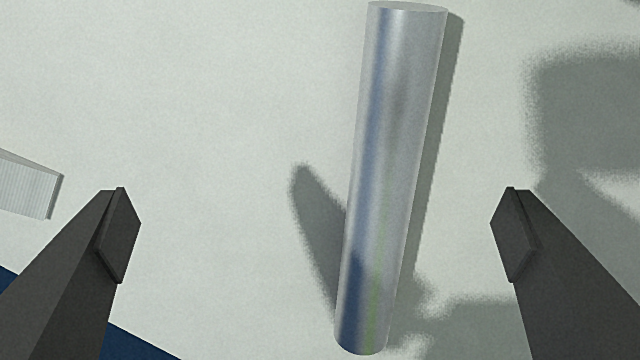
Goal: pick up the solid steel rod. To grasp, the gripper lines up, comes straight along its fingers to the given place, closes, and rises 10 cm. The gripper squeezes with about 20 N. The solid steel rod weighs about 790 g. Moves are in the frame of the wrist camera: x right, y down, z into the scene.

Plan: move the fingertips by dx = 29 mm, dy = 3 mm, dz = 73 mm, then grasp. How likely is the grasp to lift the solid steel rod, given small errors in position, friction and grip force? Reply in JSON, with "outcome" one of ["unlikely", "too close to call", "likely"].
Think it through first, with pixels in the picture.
Open fingertips: (269, 202) and (496, 202)
Their height above the table: 16 mm
Way in: clear.
The fingers overlap it by 16 mm from their tips.
Width at the pads: 28 mm
Once gripped, the pads press on it about 5° from head-on.
Weight: about 790 g
Center of mass: (379, 200)
The pads can hold that.
Answer: {"outcome": "likely"}
